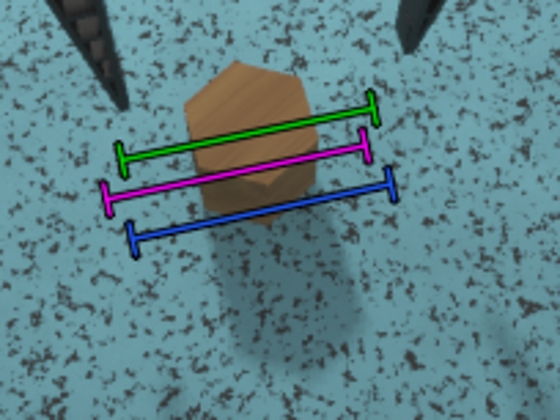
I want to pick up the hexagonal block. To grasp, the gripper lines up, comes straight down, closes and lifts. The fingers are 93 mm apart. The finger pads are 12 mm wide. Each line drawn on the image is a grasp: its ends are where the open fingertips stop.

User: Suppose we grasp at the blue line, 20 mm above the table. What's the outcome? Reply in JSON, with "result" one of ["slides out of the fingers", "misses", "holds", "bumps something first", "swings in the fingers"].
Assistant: {"result": "slides out of the fingers"}
